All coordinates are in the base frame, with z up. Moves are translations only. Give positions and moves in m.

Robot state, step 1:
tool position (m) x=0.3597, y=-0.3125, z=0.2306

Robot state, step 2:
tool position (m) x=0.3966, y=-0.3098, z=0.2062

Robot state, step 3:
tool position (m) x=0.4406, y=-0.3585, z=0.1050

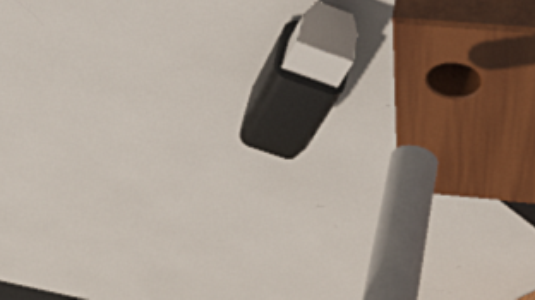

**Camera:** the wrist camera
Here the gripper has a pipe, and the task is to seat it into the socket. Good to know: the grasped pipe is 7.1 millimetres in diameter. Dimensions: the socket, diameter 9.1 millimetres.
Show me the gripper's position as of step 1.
x=0.3597, y=-0.3125, z=0.2306
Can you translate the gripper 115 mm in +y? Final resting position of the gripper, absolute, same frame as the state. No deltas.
x=0.4406, y=-0.2435, z=0.1050
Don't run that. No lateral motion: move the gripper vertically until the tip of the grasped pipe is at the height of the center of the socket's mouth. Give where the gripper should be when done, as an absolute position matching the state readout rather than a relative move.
x=0.4406, y=-0.3585, z=0.0869
